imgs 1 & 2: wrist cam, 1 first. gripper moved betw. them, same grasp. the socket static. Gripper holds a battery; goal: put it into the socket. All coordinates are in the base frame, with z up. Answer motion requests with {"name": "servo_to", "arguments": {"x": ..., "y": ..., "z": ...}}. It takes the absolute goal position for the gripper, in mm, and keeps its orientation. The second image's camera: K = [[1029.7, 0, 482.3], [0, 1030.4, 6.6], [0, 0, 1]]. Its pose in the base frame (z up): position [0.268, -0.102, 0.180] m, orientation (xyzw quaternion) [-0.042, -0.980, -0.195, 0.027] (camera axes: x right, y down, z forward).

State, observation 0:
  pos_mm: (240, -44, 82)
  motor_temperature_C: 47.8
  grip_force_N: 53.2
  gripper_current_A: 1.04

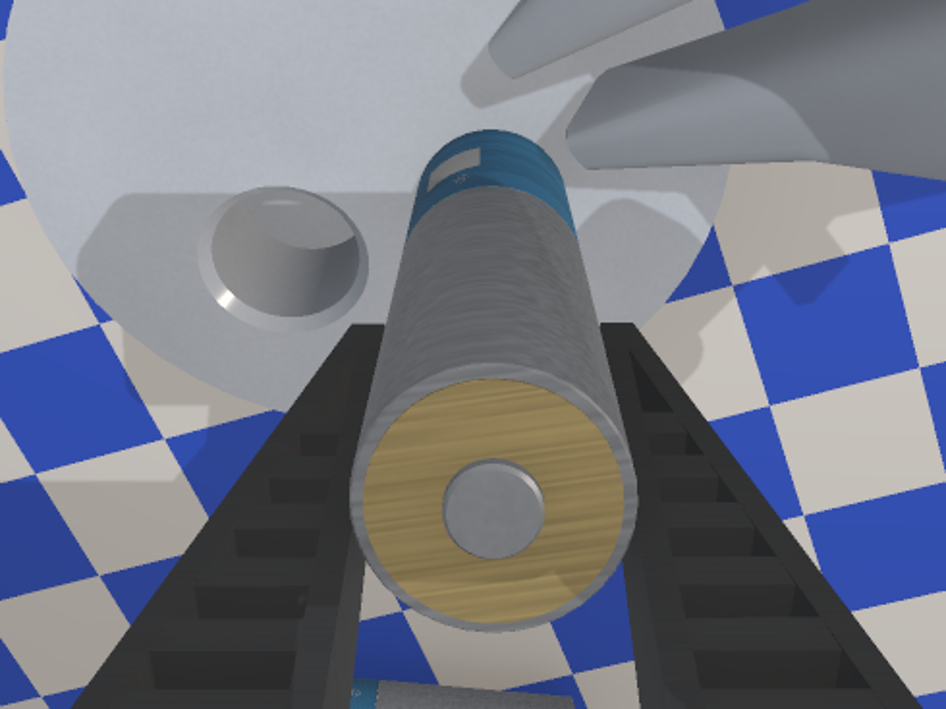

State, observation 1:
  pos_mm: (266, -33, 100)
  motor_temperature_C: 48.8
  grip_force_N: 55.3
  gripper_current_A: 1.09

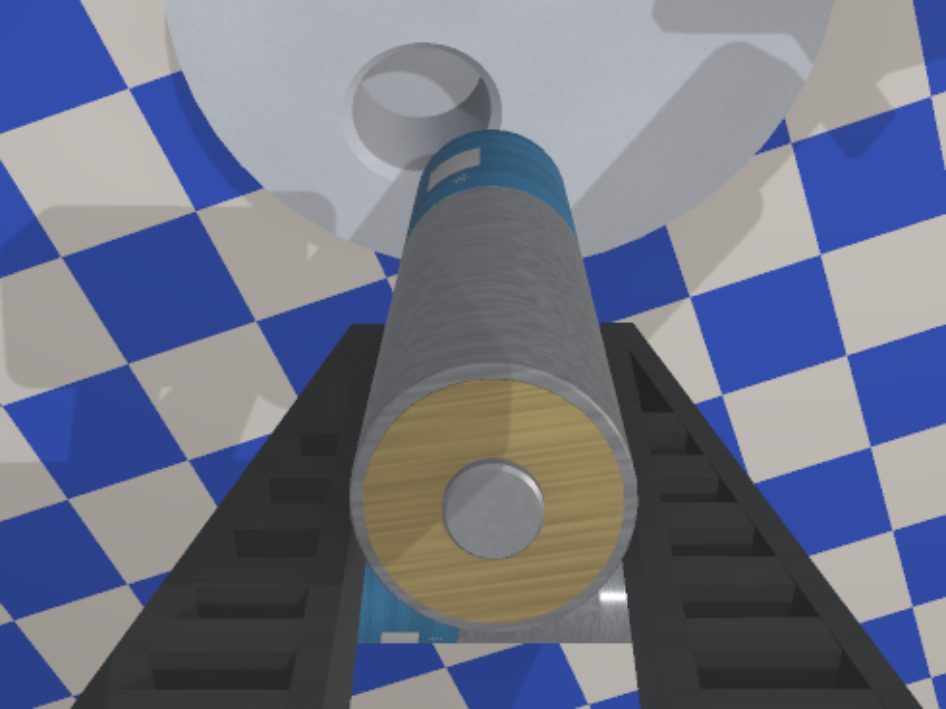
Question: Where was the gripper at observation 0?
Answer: (240, -44, 82)
